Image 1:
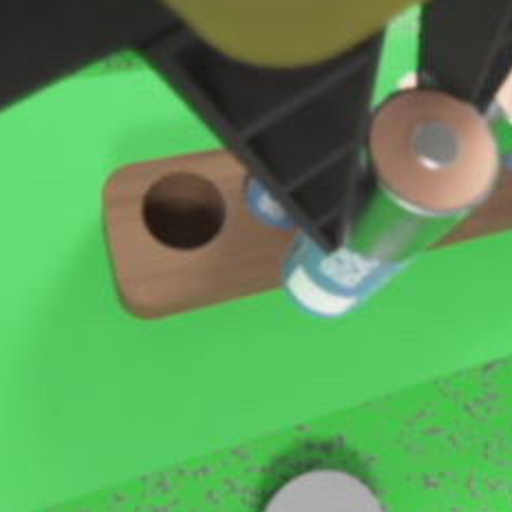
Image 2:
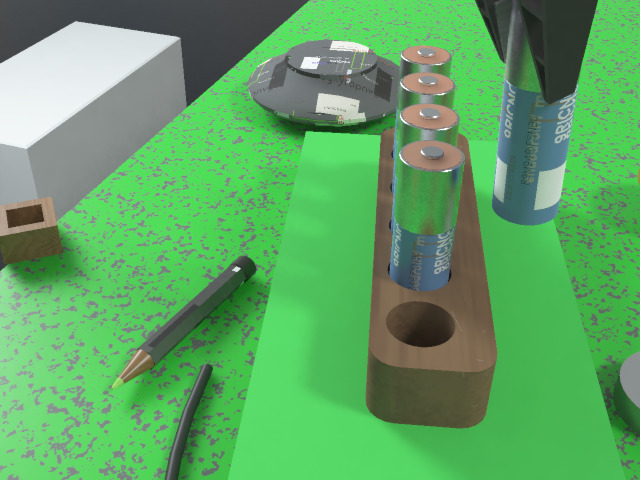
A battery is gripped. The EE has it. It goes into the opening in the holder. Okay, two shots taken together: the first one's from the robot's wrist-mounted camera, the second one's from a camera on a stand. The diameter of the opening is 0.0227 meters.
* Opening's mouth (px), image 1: (184, 210)
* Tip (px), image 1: (324, 274)
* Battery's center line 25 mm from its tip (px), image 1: (352, 241)
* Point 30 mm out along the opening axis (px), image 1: (196, 172)
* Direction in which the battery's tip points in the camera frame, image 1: [-0.25, 0.38, 0.89]
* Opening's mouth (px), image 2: (420, 323)
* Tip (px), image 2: (524, 207)
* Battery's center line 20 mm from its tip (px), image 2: (531, 153)
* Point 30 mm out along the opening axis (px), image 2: (429, 249)
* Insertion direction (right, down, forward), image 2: [-0.01, 0.82, 0.58]
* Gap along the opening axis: 32.9 mm
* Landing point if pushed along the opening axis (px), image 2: (509, 286)
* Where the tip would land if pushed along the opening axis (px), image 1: (292, 299)
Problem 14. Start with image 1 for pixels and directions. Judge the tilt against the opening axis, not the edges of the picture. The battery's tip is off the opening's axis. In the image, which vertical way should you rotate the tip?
Up
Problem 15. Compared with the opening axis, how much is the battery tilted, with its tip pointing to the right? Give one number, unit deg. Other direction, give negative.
3
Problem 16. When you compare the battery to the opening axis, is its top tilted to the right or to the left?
Left
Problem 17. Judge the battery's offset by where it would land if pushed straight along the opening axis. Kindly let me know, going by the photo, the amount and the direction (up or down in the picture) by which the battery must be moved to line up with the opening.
Up, 22.8 mm
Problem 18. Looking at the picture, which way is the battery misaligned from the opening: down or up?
Down
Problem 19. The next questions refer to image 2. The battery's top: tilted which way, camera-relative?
Toward the camera.
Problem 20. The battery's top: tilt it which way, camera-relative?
Away from the camera.
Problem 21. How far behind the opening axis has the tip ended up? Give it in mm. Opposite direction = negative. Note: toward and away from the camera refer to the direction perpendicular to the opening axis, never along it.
27.2
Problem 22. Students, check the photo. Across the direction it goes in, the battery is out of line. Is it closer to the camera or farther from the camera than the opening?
Farther
